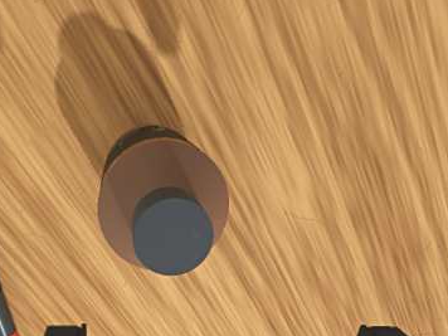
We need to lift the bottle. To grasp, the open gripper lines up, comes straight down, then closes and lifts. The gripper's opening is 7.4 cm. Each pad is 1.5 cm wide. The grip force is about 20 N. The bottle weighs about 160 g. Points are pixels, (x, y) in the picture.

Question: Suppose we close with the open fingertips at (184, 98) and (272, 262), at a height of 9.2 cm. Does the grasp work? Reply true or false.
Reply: false
